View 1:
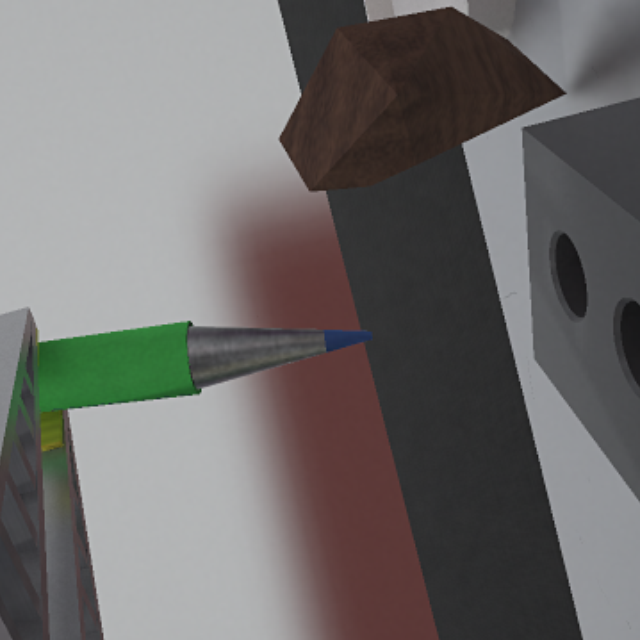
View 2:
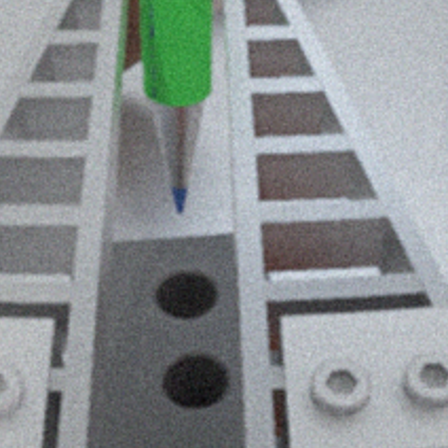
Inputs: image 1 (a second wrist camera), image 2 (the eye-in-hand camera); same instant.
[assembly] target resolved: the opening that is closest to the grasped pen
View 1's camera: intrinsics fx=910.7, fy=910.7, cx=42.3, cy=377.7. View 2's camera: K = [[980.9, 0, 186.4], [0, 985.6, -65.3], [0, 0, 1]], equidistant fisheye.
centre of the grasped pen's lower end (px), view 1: (371, 335)
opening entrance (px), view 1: (567, 276)
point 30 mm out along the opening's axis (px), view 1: (339, 326)
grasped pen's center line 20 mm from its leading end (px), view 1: (227, 353)
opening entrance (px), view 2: (186, 293)
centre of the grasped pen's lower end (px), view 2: (180, 212)
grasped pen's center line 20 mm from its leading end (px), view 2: (178, 114)
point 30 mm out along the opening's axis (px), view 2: (182, 183)
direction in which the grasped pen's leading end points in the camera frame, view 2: [0.01, 0.93, 0.38]
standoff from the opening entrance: 26.2 mm
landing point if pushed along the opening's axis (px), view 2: (183, 306)
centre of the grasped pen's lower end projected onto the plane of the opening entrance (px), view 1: (576, 291)

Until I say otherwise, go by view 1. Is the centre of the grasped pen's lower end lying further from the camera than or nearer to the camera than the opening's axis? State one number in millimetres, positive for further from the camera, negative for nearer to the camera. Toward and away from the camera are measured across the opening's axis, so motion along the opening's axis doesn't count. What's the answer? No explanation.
-2.3

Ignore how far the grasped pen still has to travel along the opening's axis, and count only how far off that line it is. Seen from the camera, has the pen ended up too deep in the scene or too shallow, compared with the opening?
Too shallow

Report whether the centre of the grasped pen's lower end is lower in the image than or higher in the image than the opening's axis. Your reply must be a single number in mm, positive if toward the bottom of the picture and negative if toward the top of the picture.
2.1

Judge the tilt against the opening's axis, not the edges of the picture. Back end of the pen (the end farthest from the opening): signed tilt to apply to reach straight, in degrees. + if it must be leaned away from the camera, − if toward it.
-6.3°

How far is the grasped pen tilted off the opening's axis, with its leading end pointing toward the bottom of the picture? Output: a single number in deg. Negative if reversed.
5.2

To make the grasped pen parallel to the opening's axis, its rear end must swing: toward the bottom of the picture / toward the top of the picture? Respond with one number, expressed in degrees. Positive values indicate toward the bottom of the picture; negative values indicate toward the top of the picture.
5.2

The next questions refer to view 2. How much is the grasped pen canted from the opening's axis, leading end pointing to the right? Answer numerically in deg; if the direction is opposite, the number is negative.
-0.9
